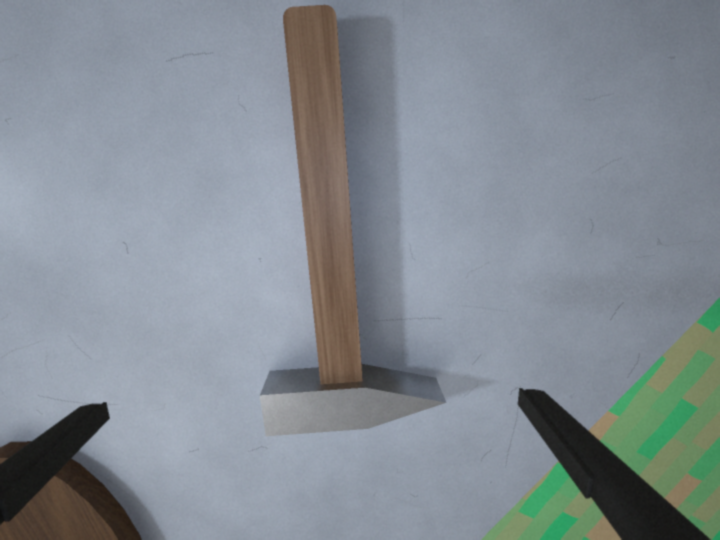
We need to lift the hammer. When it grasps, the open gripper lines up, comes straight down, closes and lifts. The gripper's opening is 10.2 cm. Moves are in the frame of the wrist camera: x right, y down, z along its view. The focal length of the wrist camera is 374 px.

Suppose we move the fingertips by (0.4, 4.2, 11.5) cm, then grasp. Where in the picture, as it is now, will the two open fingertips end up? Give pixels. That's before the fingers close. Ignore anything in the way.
(254, 408) and (437, 402)

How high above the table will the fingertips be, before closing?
0.6 cm

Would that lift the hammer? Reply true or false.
false

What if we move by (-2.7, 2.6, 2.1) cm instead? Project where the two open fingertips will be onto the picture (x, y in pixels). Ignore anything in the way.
(65, 468) and (401, 456)

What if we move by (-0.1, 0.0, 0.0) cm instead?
(102, 410) and (512, 396)

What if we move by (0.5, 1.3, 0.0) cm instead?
(130, 460) and (539, 445)

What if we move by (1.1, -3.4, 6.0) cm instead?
(233, 270) and (481, 264)

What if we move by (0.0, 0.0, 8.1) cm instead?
(226, 344) and (445, 337)

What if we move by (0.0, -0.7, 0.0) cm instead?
(108, 381) and (517, 368)

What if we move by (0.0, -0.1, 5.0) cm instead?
(197, 357) and (463, 349)

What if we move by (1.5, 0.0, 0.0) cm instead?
(169, 409) and (577, 396)
